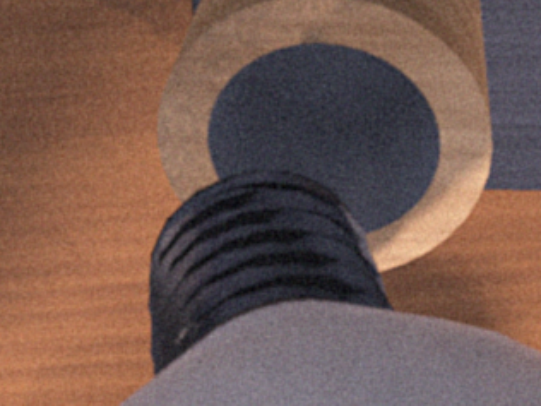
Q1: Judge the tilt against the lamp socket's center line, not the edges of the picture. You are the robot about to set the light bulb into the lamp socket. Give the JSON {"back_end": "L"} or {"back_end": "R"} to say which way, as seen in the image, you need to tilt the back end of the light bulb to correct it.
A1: {"back_end": "L"}
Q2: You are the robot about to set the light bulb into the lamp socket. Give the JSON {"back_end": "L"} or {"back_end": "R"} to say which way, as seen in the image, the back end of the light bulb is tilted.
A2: {"back_end": "R"}
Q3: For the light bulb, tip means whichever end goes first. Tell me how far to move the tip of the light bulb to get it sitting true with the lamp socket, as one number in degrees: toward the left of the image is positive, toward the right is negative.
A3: -14°
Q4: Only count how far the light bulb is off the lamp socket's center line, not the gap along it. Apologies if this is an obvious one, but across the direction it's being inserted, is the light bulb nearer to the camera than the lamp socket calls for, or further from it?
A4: further
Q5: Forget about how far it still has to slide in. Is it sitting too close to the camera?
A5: No
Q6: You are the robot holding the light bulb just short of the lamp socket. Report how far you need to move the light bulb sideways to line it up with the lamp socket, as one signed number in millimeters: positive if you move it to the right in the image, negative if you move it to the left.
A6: +5 mm
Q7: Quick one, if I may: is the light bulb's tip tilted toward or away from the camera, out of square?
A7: Away
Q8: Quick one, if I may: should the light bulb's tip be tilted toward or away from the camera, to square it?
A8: Toward
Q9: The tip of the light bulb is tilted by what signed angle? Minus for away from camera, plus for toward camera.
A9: -8°
